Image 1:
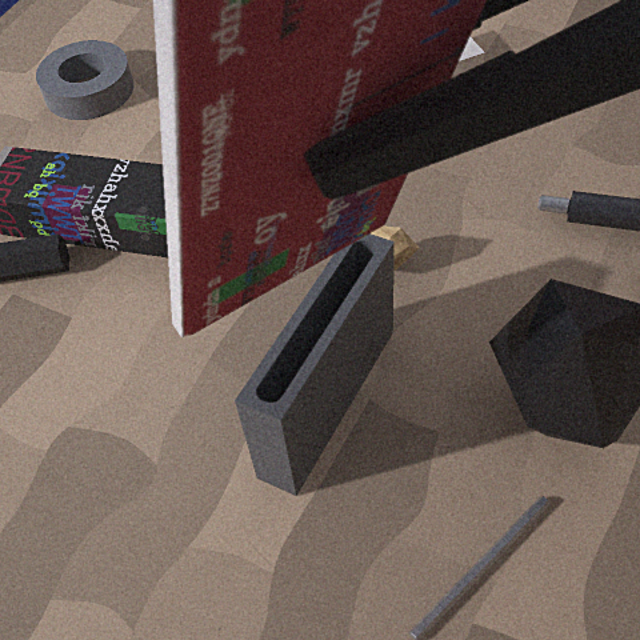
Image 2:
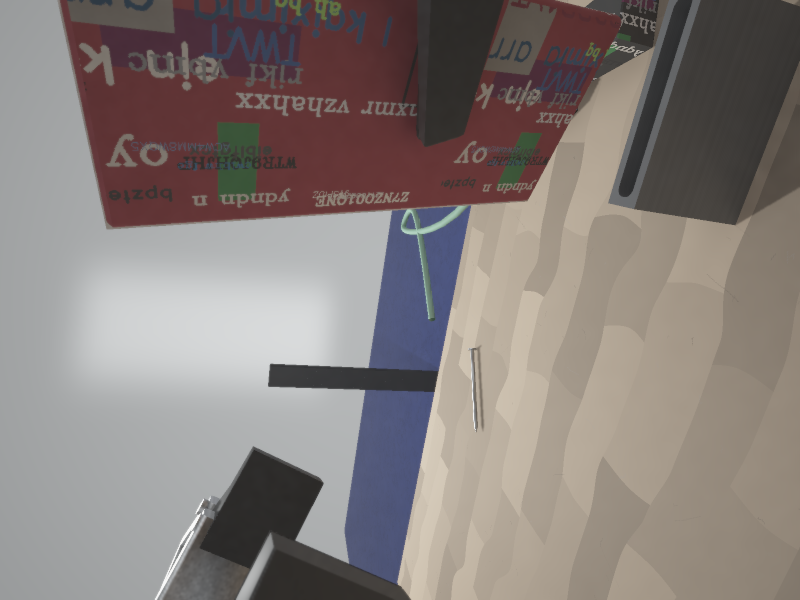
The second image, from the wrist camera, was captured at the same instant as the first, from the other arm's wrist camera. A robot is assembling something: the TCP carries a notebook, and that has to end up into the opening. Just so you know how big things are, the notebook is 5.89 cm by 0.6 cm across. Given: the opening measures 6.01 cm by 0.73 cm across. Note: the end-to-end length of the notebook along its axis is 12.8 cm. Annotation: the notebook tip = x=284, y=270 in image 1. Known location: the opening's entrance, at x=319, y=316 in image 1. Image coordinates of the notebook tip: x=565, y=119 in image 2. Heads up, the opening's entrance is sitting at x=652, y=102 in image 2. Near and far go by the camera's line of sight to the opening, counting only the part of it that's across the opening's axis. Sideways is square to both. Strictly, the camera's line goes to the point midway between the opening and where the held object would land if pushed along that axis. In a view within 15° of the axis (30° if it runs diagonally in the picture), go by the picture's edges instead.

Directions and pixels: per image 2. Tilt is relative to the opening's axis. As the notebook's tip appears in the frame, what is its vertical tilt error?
Tip tilted up

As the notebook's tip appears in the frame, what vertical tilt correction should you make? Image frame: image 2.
Tip tilted down
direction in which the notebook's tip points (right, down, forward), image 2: [0.86, -0.15, 0.49]
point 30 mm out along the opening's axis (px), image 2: x=571, y=83

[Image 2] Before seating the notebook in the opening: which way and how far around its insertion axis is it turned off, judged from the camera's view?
clockwise 26°

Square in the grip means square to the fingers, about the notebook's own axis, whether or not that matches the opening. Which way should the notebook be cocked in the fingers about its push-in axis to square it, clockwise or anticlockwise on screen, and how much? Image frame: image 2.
clockwise, 14°
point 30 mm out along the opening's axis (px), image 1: x=310, y=237

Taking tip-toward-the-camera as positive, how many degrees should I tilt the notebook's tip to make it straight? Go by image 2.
19 degrees

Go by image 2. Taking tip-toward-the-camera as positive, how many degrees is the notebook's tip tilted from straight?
-19 degrees
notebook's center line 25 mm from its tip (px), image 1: x=297, y=216

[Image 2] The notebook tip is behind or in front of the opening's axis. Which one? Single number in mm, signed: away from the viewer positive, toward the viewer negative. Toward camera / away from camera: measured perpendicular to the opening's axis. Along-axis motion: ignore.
+0.3

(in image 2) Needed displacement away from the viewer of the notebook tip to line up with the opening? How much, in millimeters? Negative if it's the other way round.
-0.3
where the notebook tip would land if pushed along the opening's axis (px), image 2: x=638, y=134
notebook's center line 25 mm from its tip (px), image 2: x=505, y=116
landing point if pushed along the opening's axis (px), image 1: x=295, y=340
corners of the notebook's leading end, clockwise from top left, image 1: x=175, y=321, x=374, y=210, x=384, y=222, x=185, y=336

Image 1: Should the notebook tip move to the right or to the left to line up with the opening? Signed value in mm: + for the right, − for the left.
+7.2

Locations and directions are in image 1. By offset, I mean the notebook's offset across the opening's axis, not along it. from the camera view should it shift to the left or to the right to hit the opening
to the right
